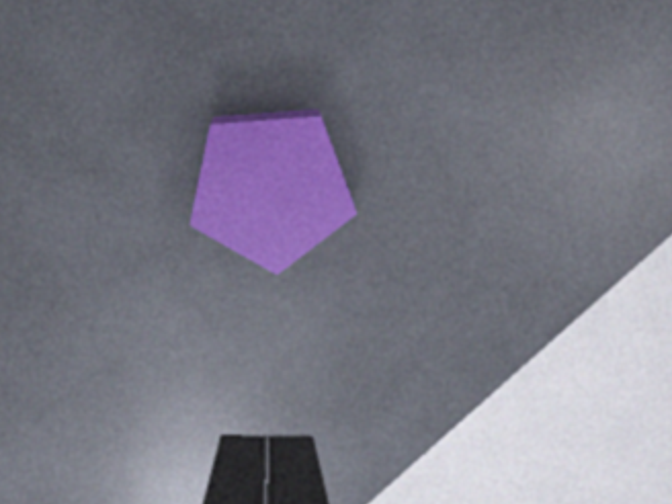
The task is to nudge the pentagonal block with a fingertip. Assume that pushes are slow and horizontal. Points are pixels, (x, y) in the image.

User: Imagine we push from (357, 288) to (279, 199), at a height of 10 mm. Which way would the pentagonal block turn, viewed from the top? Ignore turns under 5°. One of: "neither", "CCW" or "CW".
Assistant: neither
